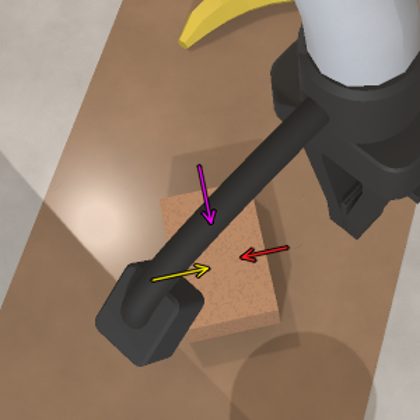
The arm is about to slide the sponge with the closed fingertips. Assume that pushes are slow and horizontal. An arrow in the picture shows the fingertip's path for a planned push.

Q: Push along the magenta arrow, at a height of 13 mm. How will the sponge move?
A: It slides along with almost no turn.
